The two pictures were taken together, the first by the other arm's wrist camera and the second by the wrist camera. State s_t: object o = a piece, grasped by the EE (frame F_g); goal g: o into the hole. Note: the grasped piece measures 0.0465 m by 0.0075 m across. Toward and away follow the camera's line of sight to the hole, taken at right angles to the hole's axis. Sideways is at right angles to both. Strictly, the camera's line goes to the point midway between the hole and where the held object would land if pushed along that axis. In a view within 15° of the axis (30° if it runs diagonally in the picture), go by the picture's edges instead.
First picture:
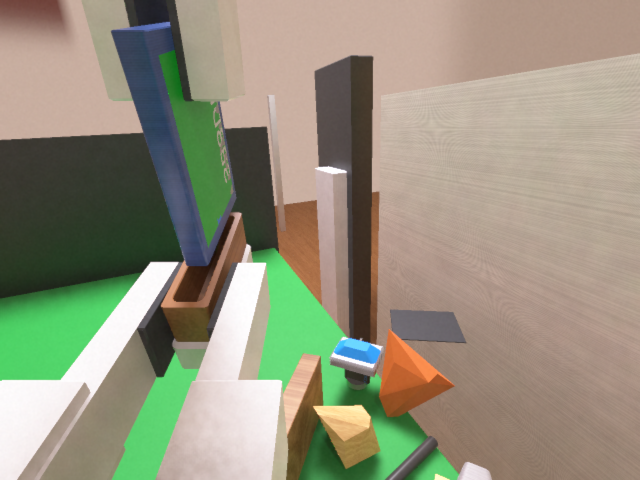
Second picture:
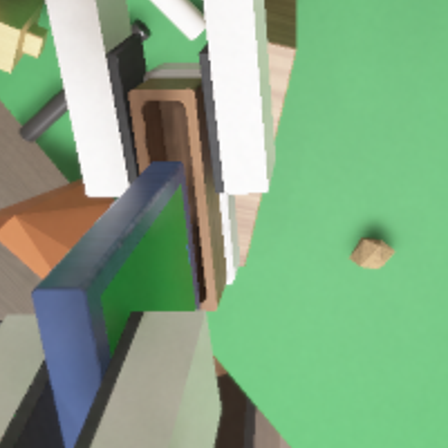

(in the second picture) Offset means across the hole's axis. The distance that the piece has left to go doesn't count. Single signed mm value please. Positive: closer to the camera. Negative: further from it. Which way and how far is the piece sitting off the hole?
-9.5

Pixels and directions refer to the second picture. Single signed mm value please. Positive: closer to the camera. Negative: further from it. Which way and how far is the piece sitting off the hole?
-9.5

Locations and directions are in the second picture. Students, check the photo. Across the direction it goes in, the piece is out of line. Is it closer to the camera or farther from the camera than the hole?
Farther

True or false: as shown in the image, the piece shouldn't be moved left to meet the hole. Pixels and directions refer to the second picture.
False

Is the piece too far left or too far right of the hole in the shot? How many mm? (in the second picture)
Right, 6.5 mm

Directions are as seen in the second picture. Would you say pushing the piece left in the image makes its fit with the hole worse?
No
